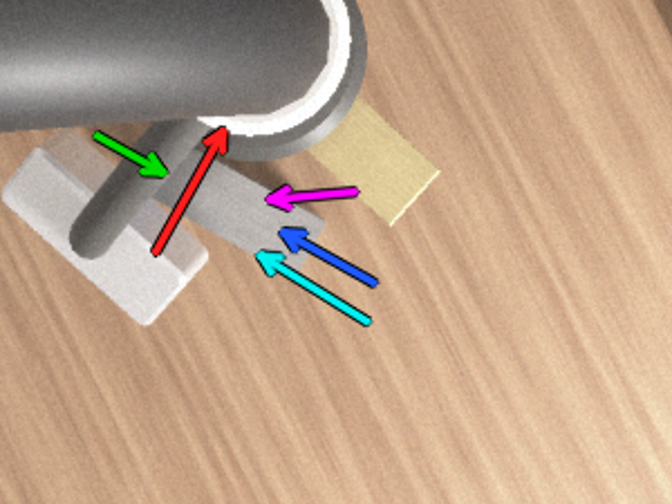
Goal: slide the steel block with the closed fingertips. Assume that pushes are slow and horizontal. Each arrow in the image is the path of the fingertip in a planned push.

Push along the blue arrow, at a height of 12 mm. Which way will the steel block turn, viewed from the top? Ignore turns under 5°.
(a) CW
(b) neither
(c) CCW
b
